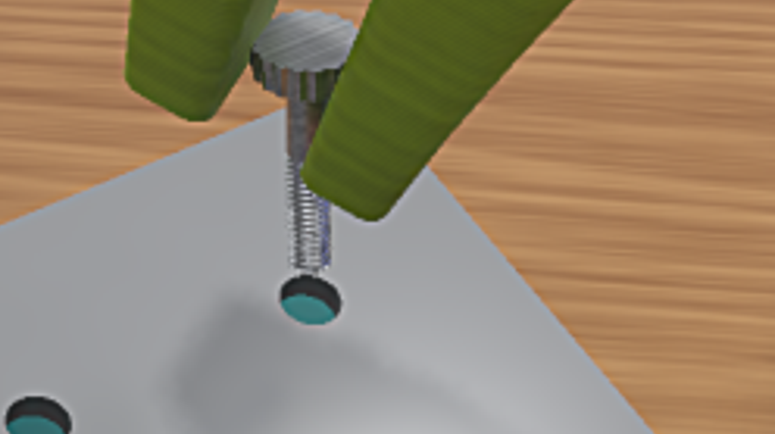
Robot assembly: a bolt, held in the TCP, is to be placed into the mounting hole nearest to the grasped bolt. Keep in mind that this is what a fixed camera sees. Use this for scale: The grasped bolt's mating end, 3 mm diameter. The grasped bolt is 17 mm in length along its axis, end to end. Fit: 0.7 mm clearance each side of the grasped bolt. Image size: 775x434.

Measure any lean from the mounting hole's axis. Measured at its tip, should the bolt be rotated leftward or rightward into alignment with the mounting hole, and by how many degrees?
Leftward, 13°
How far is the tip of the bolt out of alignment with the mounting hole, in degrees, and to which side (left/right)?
13 degrees, right
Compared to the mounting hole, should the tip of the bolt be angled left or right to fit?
Left.
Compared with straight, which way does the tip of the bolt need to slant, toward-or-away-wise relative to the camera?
Away from the camera
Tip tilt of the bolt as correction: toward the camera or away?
As correction, the tip should be tilted 13° away from the camera.
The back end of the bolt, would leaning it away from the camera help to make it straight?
No
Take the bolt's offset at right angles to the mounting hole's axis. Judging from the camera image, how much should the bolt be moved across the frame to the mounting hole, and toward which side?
0.8 mm toward the right
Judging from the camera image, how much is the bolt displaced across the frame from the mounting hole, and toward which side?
0.8 mm toward the left
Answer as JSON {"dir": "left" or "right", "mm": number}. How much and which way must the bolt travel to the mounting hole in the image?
{"dir": "right", "mm": 0.8}
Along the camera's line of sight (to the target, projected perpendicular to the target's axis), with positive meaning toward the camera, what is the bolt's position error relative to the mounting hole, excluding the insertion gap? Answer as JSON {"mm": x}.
{"mm": 3.2}
